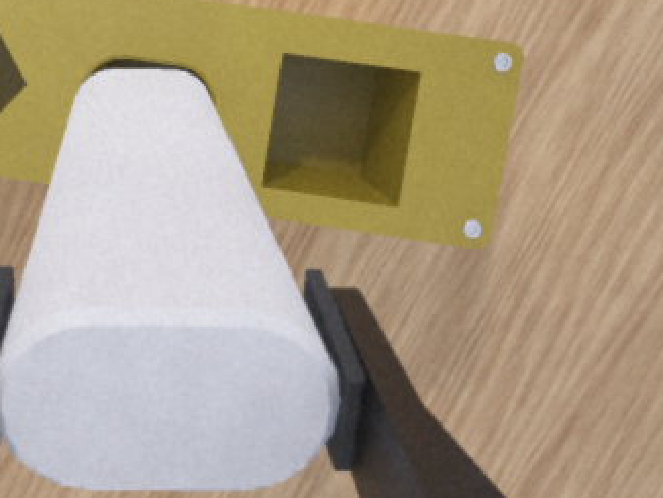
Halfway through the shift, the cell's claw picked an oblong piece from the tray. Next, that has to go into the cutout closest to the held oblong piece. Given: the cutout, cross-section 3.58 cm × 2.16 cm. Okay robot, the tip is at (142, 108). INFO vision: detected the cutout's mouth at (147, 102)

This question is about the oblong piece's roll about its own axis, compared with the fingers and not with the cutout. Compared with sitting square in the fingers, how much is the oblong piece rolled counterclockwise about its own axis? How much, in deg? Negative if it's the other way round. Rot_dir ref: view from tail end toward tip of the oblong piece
0

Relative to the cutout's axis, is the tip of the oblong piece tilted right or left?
Left

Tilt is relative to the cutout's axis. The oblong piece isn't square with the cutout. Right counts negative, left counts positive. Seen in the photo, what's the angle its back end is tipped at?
-4°

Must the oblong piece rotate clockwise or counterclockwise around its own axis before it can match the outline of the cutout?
Clockwise

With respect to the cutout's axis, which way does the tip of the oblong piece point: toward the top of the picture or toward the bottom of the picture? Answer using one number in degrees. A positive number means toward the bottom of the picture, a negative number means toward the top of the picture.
-8

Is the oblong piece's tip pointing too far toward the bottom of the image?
No

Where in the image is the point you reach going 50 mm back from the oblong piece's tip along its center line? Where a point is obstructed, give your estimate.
(147, 170)

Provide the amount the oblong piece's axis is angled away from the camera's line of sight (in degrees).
14 deg

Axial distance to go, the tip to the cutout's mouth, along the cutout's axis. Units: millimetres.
Can't tell exactly when looking along the axis: about 0 to 20 mm. A side view would help.

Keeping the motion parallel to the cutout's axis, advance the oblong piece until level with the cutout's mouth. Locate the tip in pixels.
(145, 101)
